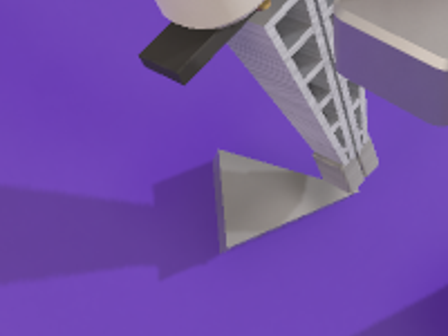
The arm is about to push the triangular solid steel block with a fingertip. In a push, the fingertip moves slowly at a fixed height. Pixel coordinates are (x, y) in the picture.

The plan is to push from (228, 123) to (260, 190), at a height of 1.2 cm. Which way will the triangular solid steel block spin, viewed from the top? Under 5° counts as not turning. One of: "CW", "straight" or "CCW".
CCW
